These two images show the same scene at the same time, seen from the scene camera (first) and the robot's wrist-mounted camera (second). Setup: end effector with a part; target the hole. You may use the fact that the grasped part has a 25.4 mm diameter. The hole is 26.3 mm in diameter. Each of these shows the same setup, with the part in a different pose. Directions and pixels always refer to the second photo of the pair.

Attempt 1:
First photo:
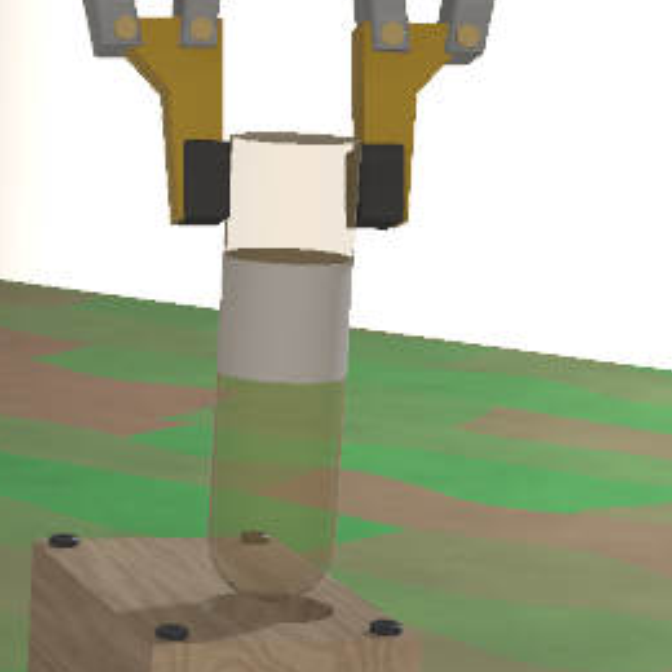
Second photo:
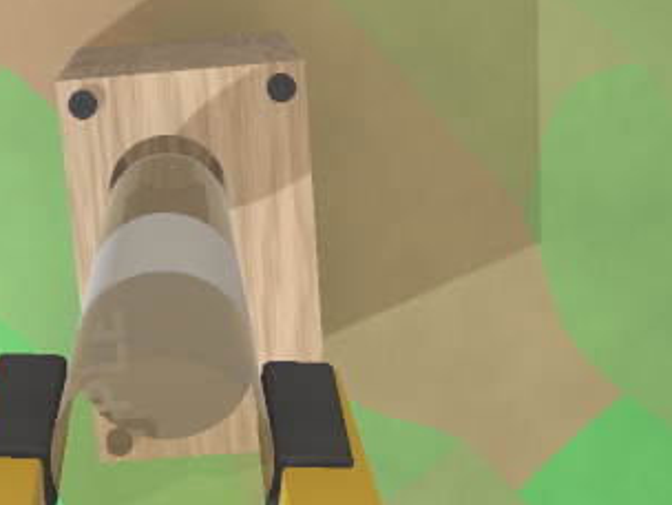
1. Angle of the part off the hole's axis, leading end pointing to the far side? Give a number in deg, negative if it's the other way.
0
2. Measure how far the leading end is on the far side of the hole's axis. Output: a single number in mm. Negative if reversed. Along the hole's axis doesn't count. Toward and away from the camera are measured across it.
0.3
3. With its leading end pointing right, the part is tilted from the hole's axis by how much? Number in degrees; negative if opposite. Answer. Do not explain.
0

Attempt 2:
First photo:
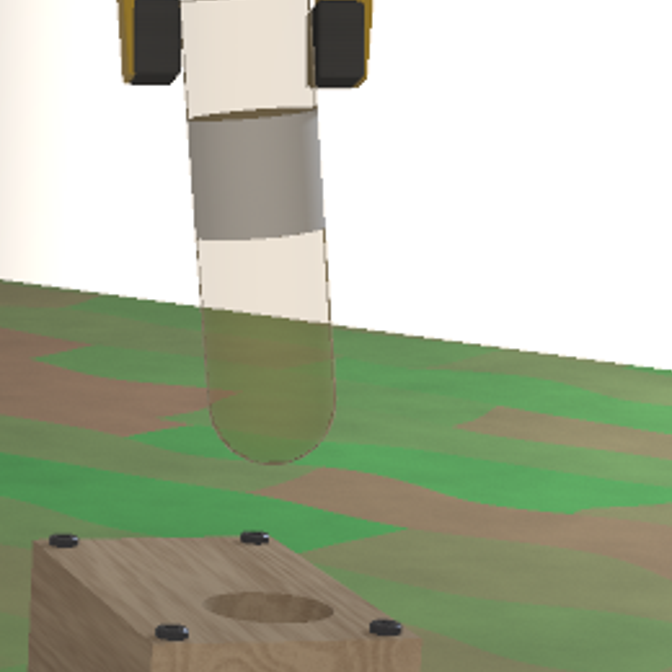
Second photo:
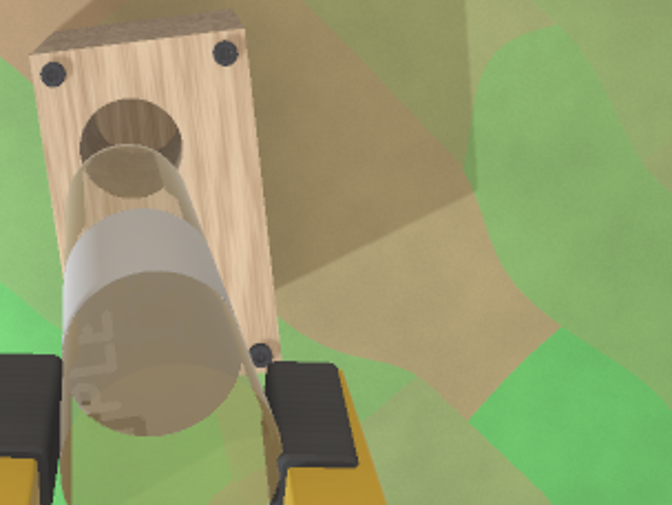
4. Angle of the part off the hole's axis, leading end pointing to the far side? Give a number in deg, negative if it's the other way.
-1
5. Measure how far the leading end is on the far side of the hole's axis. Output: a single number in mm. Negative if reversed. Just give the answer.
0.1
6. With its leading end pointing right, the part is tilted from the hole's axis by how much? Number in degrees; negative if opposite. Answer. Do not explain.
-7

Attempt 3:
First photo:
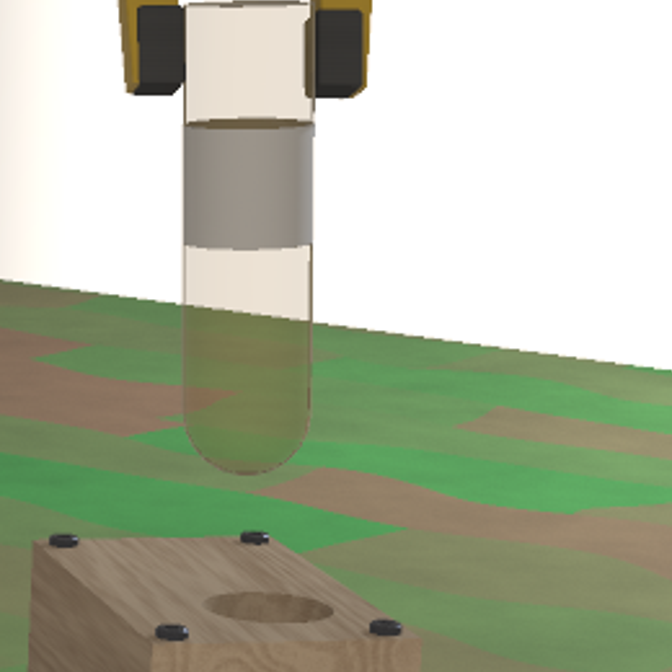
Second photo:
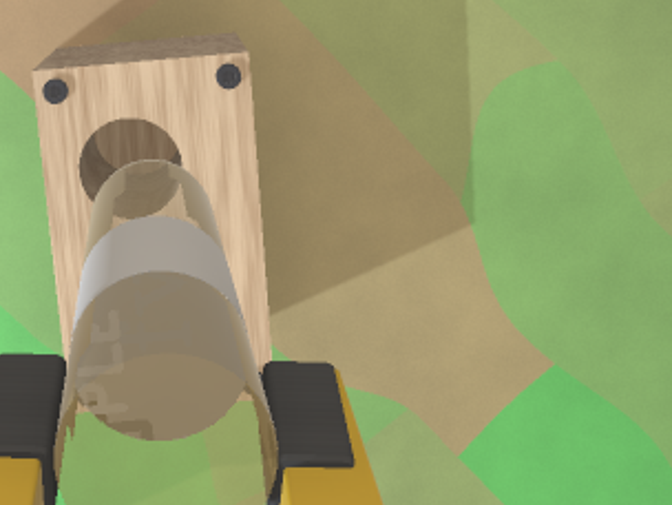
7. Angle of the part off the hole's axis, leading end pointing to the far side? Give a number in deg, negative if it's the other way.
0
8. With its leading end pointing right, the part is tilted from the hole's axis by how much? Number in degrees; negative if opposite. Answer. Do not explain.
-3
